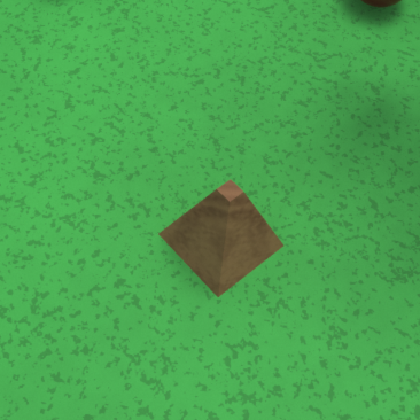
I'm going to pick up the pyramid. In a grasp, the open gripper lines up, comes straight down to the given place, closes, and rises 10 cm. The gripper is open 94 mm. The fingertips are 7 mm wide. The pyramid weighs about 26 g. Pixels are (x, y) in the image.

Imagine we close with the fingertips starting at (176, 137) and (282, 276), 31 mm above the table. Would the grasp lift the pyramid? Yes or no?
Yes
